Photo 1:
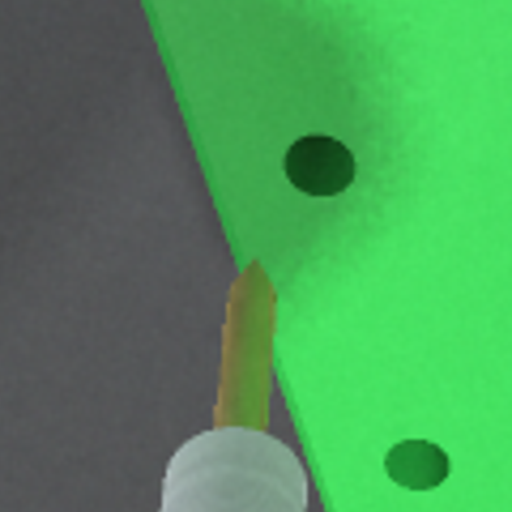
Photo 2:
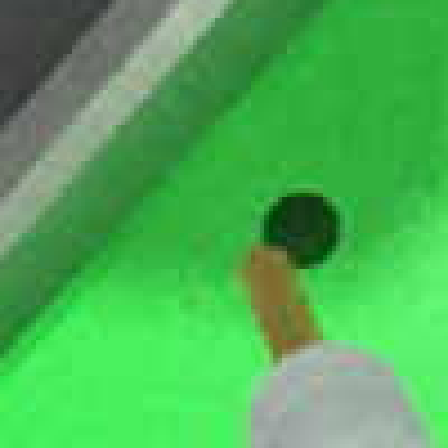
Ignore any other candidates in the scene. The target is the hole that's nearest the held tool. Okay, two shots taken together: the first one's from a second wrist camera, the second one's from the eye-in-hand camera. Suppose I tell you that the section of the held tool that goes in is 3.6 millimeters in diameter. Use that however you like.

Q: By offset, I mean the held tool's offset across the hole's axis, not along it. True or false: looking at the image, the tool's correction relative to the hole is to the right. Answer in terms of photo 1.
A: True
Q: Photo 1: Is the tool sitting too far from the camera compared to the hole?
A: Yes
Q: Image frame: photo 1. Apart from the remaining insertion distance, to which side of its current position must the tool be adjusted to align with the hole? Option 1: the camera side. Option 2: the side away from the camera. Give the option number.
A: 1
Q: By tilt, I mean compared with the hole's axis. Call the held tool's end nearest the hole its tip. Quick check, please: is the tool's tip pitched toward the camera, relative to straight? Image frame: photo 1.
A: No
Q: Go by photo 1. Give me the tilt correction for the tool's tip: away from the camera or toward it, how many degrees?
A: Toward the camera, 7°
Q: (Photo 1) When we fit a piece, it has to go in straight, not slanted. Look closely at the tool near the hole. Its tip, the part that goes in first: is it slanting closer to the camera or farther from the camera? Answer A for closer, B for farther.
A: B
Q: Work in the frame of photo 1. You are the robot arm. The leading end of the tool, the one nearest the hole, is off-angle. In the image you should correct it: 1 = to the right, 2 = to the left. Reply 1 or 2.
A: 1
